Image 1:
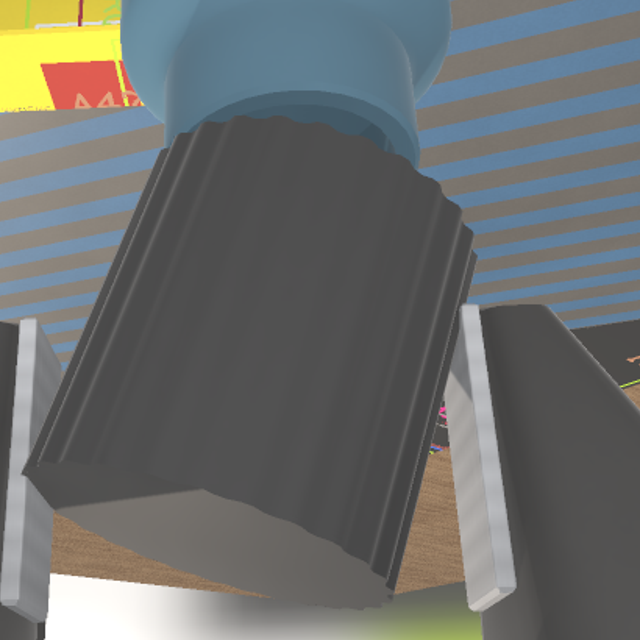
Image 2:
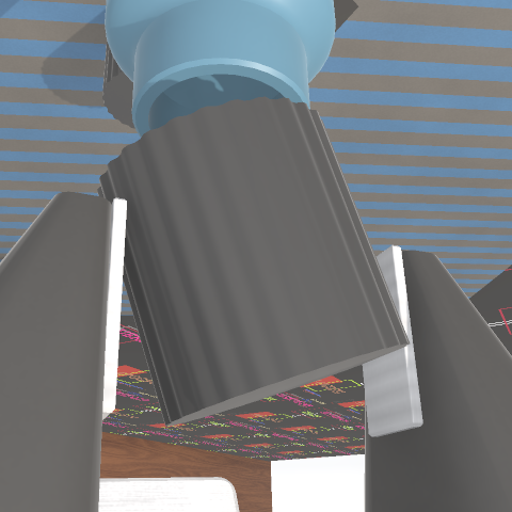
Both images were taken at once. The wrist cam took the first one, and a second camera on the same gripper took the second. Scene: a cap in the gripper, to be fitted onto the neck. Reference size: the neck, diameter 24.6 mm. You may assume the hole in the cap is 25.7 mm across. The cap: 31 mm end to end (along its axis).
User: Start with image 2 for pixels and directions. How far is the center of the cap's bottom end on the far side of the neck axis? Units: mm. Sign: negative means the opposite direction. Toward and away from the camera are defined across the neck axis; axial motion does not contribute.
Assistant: -0.1
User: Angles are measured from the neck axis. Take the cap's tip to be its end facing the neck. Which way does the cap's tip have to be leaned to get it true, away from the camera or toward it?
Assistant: Away
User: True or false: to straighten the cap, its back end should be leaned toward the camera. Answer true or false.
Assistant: true
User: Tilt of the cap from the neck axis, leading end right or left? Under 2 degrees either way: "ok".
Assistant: left
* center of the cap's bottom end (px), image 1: (307, 235)
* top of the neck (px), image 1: (291, 175)
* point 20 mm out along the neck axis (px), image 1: (301, 364)
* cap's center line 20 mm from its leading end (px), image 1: (243, 426)
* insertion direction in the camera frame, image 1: [-0.02, -0.93, 0.37]
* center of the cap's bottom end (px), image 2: (213, 166)
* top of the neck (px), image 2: (221, 124)
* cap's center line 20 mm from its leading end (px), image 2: (260, 305)
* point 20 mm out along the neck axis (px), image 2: (222, 255)
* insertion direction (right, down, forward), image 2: [-0.02, -0.93, 0.37]
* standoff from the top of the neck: 7.0 mm
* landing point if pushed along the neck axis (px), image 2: (212, 123)
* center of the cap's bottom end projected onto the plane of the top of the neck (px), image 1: (303, 173)
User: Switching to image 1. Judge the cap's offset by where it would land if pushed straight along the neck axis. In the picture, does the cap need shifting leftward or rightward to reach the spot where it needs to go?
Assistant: It needs shifting leftward.
